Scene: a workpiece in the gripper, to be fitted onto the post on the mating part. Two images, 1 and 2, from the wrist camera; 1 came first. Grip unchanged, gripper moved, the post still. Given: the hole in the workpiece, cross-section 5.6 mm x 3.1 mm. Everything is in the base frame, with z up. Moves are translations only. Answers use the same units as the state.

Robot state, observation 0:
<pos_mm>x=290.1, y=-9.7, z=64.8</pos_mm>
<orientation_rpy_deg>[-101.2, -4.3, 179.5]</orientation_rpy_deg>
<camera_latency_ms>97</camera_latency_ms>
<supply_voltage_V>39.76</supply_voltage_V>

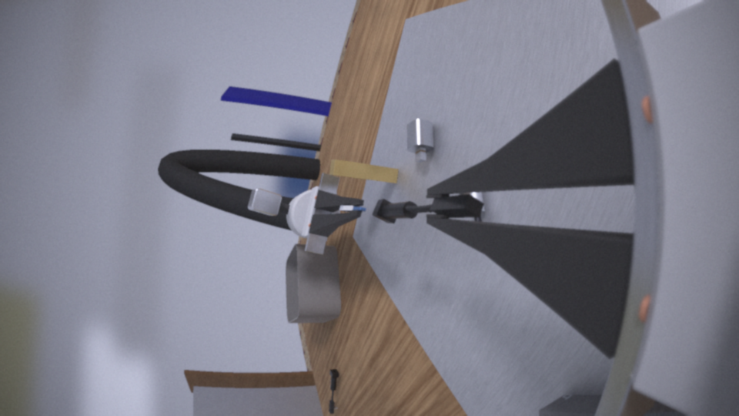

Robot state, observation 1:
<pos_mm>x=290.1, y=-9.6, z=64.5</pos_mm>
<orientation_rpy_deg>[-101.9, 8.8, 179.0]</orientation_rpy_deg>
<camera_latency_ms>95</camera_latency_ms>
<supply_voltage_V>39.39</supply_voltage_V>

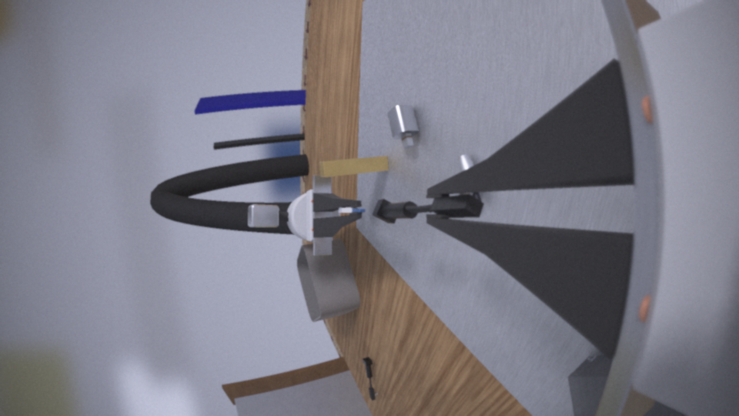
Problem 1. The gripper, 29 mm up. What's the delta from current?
x=0.0, y=0.0, z=29.0
